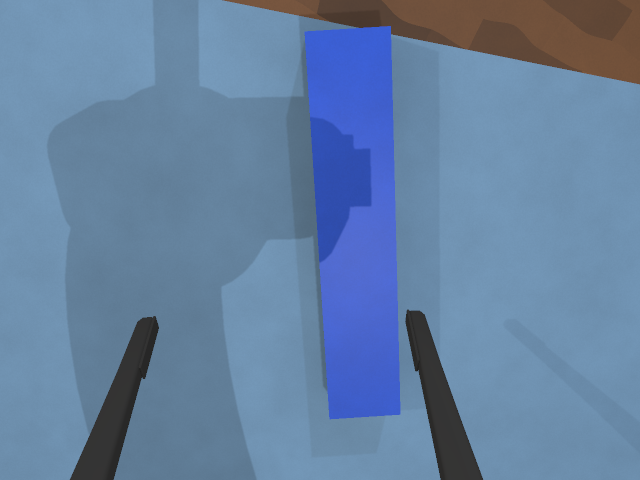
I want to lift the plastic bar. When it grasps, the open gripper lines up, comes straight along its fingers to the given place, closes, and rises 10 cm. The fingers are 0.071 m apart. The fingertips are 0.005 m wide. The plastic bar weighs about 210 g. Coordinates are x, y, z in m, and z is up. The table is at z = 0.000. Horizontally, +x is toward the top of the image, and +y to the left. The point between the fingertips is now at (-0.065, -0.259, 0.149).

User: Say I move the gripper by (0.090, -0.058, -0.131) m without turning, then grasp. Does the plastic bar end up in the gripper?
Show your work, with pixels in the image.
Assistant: Open fingertips: (337, 39) and (483, 36)
Their height above the table: 0.018 m
Way in: a finger hits the plastic bar at (338, 53).
Answer: No.
